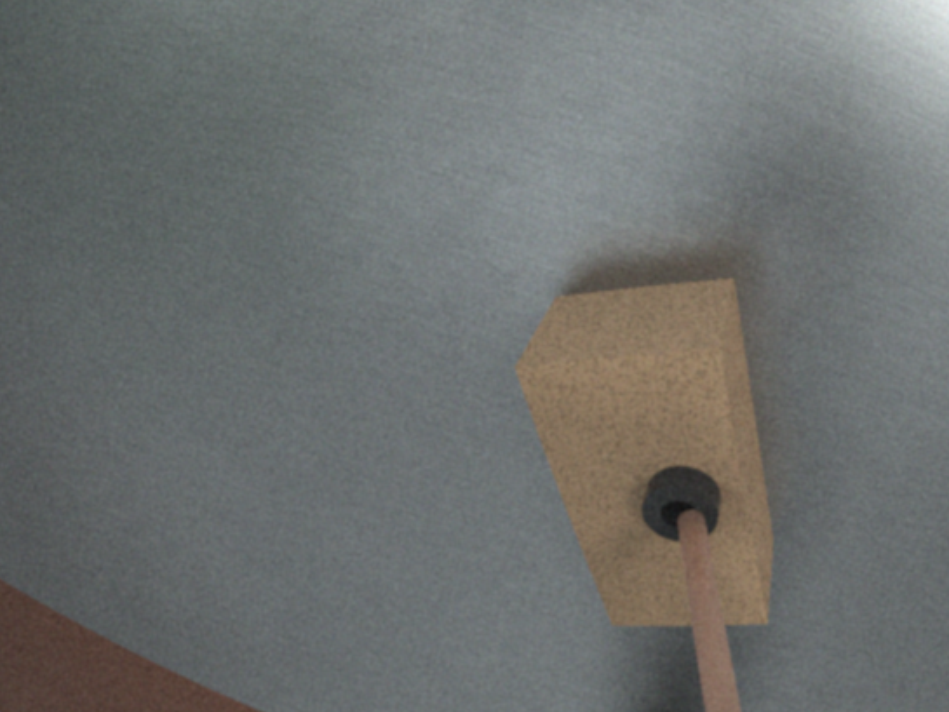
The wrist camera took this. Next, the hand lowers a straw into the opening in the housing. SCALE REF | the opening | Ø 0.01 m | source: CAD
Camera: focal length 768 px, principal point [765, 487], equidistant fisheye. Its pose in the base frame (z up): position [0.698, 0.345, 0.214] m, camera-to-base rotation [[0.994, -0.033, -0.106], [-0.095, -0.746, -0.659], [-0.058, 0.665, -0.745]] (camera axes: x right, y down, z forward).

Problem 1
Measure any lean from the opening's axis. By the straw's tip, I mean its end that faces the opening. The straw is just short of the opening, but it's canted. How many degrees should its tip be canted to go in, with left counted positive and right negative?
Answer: -12°
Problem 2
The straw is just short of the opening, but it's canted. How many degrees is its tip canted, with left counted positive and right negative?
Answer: +12°
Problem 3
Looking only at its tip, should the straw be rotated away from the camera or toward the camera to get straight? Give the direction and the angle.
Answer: Toward the camera, 7°
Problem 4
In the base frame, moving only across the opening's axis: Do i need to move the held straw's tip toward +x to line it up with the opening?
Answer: No
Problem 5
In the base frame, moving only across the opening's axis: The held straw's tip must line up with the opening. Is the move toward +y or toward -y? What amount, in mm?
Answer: +y, 0.5 mm
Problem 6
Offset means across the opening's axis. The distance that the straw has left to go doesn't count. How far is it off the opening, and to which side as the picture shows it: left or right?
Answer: 3.1 mm to the right
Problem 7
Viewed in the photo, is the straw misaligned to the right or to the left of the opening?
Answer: Right
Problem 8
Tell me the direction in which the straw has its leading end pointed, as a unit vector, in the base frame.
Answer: [-0.24, -0.05, -0.97]
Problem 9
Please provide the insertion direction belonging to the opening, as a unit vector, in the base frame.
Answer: [0.00, 0.00, -1.00]
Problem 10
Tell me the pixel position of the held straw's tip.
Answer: [691, 521]
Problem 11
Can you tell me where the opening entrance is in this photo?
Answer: [679, 515]
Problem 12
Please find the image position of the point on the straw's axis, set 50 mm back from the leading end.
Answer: [716, 675]
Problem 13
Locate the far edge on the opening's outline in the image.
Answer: [677, 528]
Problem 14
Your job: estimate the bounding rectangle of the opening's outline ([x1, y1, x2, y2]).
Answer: [660, 500, 699, 529]
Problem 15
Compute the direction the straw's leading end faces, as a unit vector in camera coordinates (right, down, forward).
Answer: [-0.18, -0.60, 0.78]
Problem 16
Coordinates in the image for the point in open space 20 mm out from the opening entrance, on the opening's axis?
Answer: [668, 573]
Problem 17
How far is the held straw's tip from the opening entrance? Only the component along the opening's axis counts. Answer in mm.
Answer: 1.7 mm
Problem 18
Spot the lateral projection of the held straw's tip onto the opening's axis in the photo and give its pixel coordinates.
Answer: [678, 519]
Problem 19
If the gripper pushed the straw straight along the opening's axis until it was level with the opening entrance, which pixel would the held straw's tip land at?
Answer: [692, 516]
